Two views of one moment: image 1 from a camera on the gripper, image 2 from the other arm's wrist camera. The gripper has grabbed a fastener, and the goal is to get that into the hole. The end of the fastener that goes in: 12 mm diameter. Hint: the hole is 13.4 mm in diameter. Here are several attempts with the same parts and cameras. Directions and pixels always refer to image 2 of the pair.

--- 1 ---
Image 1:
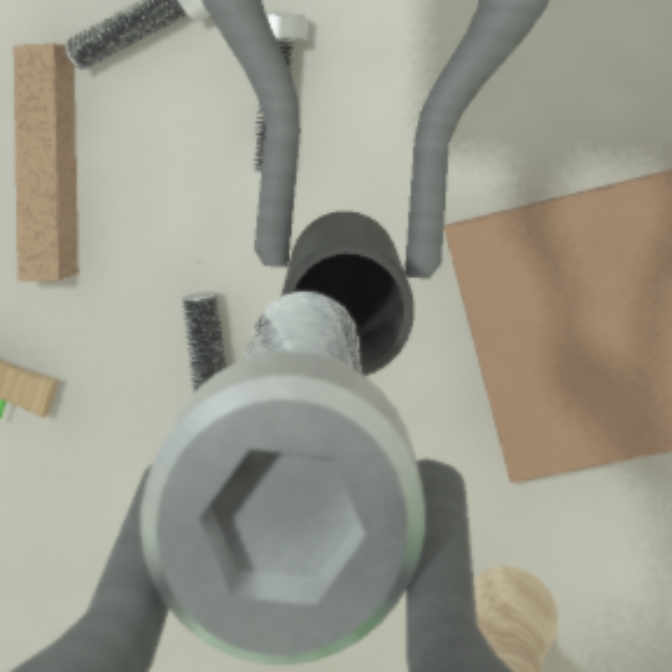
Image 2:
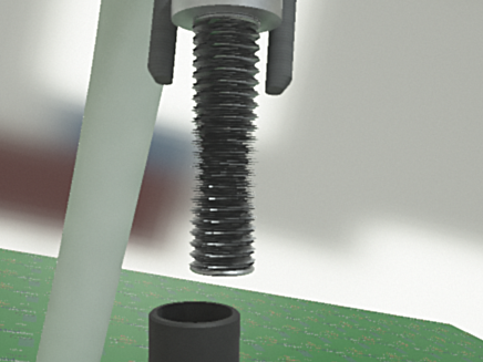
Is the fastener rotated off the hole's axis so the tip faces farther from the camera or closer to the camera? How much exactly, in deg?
0°
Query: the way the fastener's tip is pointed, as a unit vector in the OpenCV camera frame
[-0.02, 1.00, 0.09]

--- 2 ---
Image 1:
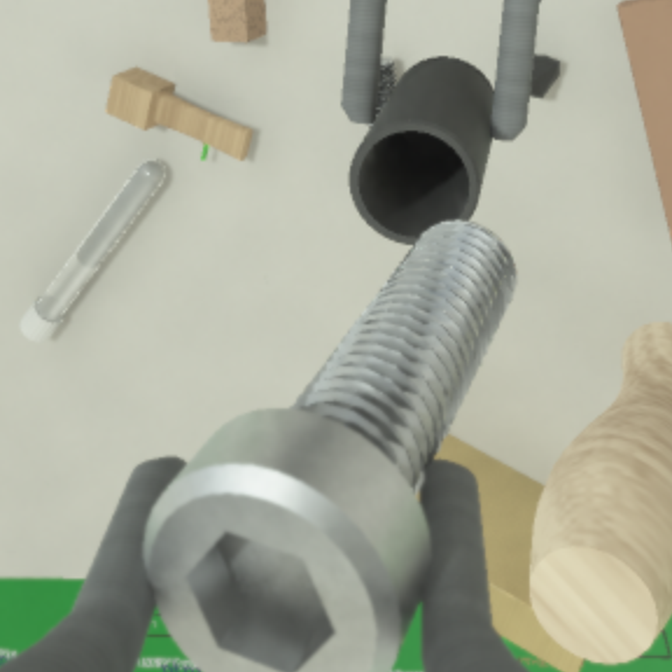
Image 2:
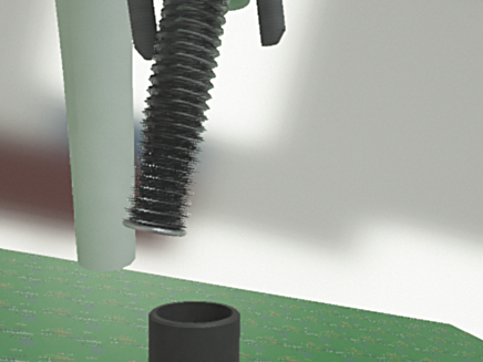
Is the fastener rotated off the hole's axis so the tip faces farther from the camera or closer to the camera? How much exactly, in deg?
Closer, 1°
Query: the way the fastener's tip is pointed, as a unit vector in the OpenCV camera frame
[-0.19, 0.98, 0.04]

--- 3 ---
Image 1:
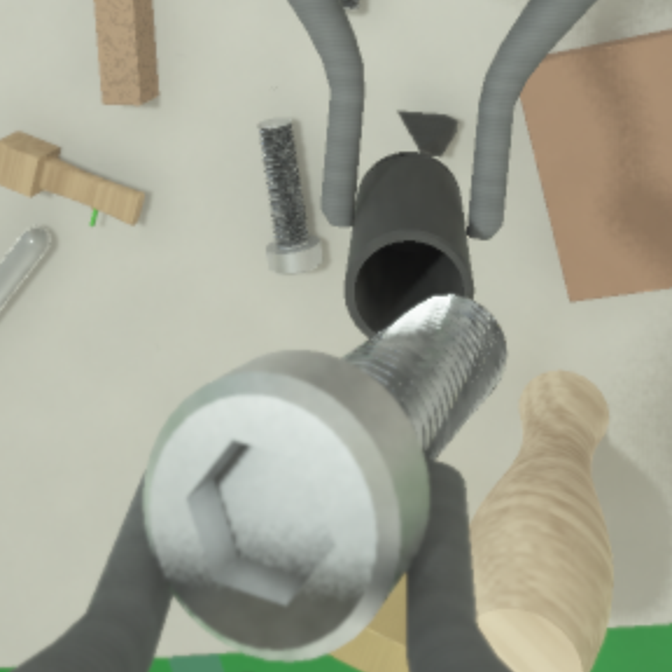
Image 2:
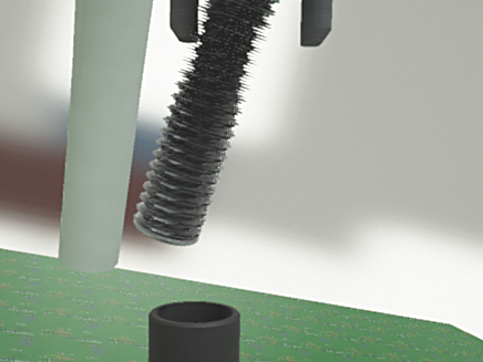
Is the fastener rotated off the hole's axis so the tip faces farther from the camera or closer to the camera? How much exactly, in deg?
Farther, 14°
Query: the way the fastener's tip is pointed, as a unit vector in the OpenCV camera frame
[-0.32, 0.90, 0.28]

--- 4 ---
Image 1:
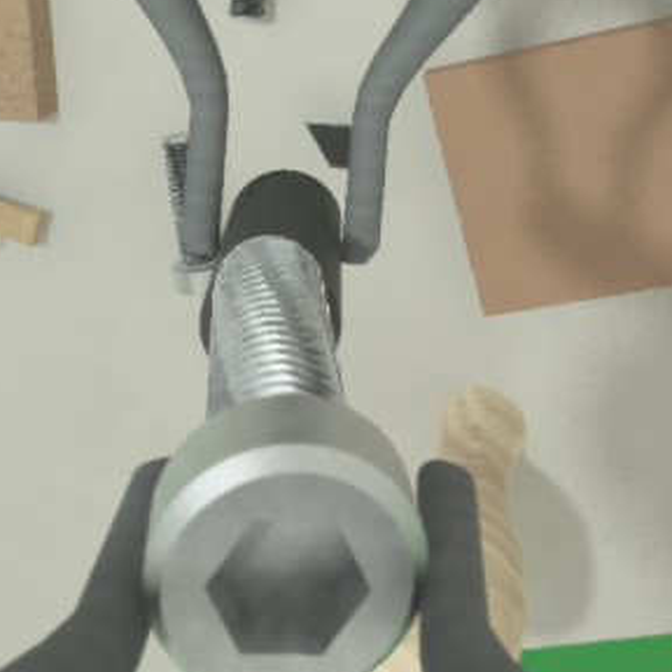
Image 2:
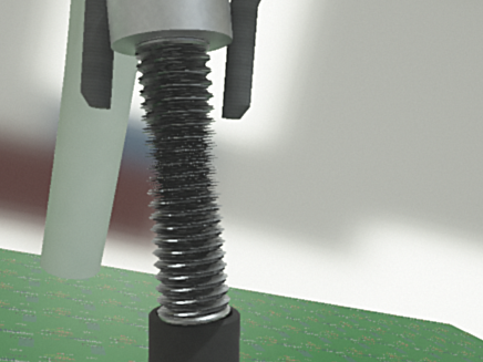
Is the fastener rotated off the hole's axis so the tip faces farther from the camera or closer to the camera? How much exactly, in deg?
Farther, 1°
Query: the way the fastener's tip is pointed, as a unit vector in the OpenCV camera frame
[0.07, 0.99, 0.10]

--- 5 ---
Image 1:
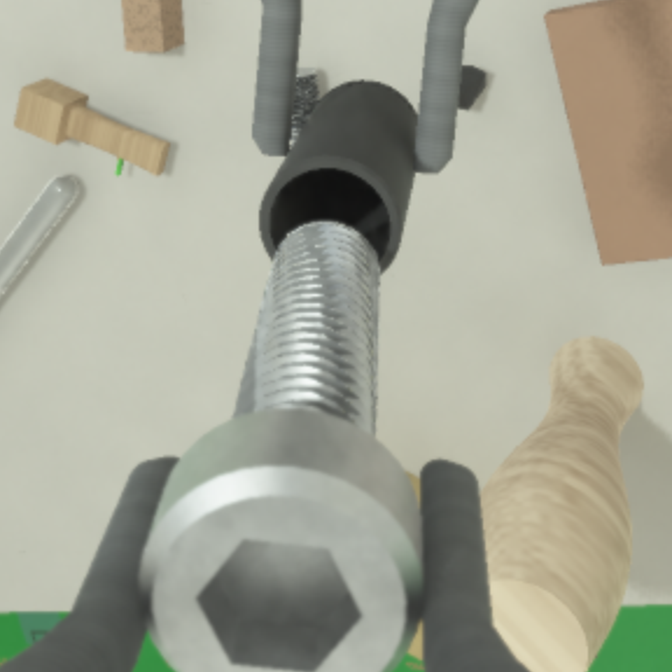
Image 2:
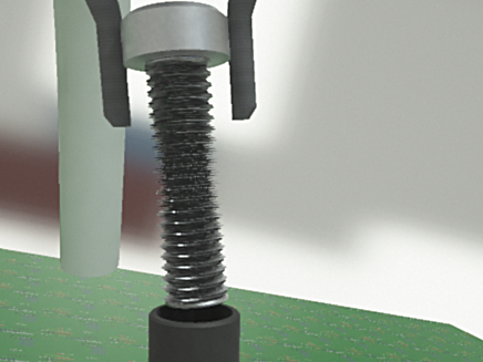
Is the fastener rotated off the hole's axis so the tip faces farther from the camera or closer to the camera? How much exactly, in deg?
Closer, 1°
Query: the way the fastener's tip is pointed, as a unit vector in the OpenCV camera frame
[0.08, 0.99, 0.08]

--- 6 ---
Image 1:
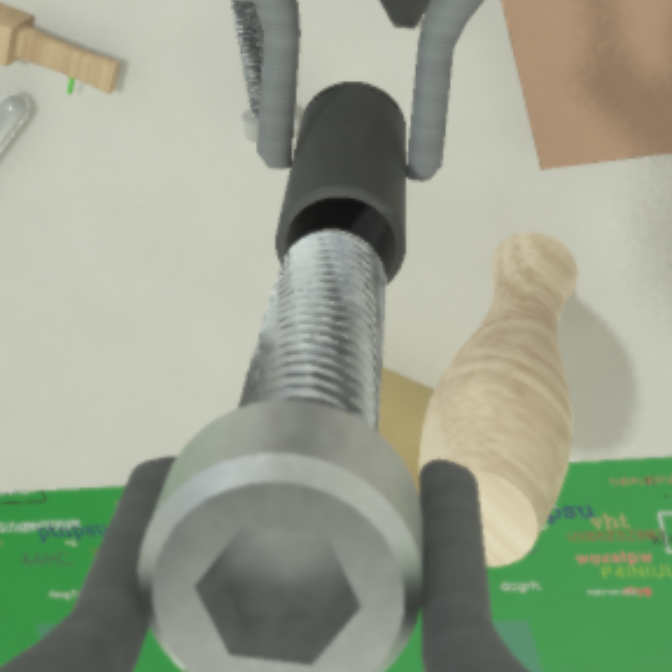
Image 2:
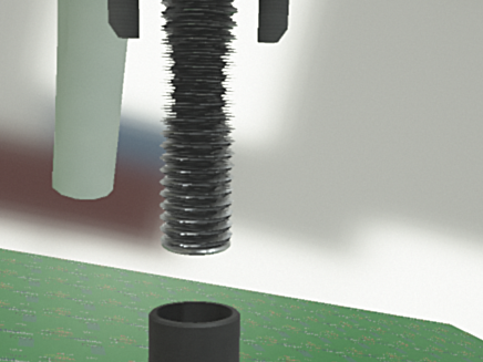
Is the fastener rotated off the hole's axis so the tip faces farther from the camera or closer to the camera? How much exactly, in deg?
Farther, 9°
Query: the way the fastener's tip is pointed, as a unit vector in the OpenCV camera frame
[-0.03, 0.97, 0.24]
